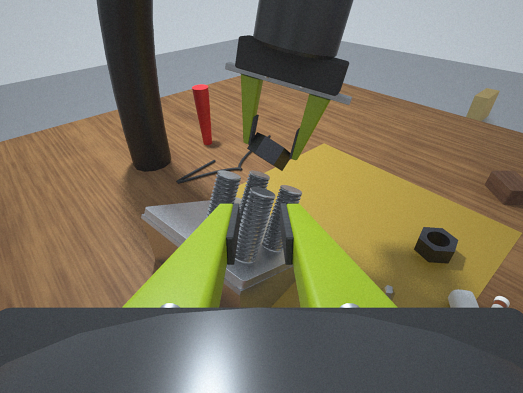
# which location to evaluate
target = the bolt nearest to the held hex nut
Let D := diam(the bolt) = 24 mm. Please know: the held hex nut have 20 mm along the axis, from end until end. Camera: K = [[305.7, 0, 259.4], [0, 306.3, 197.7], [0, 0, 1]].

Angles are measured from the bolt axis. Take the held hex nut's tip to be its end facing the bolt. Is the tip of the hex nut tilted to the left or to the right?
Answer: The tip is tilted to the left.
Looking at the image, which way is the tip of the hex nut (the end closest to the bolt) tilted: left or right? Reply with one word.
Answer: left
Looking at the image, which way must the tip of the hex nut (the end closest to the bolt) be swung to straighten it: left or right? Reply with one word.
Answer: right
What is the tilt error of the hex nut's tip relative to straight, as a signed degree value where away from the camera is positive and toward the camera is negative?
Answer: -10°
